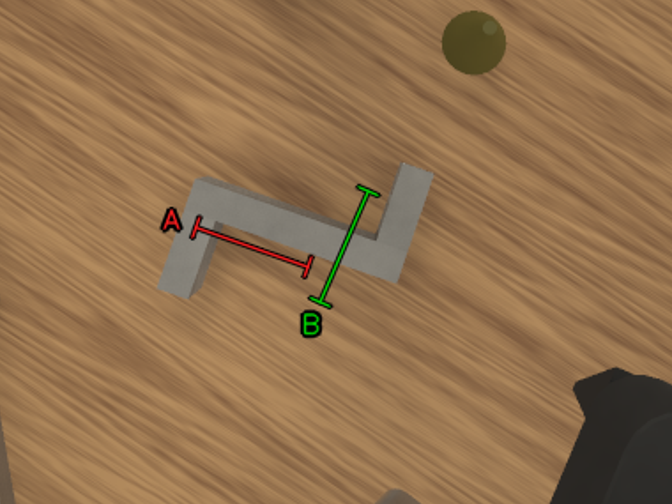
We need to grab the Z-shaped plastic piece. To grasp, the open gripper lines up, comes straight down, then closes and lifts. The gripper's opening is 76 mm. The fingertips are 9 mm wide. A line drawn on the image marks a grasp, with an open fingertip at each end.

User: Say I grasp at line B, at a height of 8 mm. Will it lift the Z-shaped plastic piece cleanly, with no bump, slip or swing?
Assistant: Yes.
